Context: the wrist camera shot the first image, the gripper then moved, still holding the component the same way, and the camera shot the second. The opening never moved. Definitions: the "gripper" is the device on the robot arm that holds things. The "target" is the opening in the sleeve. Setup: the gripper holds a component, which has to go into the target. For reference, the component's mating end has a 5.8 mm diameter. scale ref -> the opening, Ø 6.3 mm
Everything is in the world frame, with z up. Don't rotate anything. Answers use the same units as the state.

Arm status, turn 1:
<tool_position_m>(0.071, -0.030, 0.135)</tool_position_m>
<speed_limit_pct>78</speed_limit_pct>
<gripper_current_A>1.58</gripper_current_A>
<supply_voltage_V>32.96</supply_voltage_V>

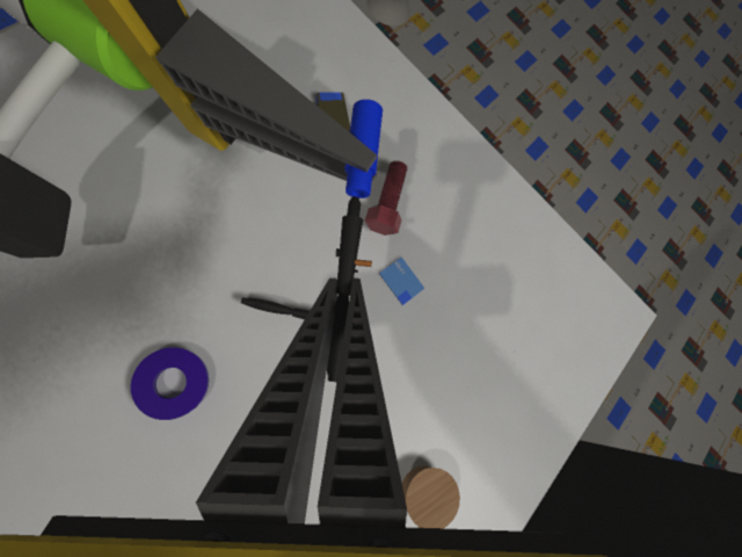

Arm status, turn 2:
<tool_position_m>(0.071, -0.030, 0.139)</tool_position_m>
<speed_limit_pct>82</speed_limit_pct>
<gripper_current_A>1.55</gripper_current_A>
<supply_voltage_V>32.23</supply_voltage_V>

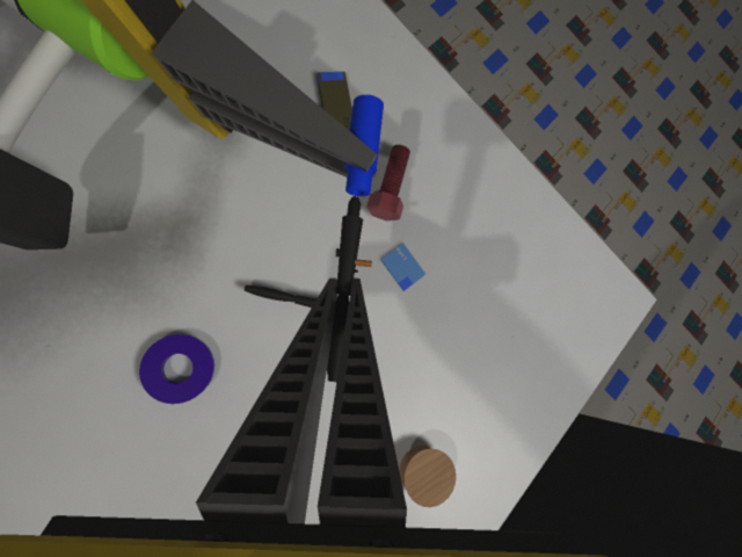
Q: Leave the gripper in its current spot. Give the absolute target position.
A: (0.071, -0.030, 0.139)

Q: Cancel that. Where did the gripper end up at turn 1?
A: (0.071, -0.030, 0.135)
